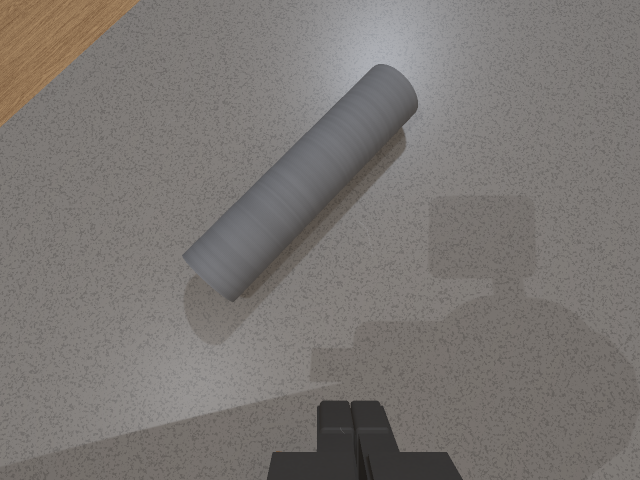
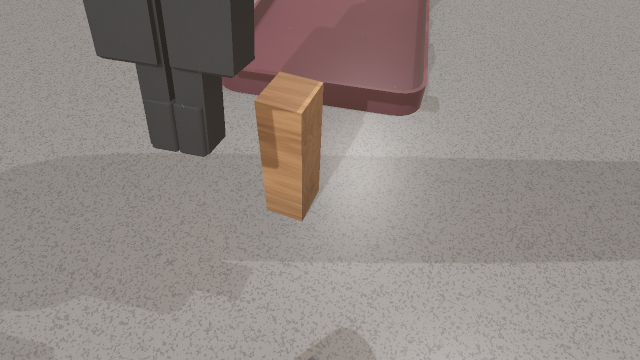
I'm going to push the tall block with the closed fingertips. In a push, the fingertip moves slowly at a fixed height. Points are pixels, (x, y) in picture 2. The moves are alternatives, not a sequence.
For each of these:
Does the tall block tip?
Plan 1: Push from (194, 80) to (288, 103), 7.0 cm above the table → Yes
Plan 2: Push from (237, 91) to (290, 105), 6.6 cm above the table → Yes
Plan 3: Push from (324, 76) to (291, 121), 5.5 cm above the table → Yes
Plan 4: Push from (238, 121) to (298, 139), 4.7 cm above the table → Yes
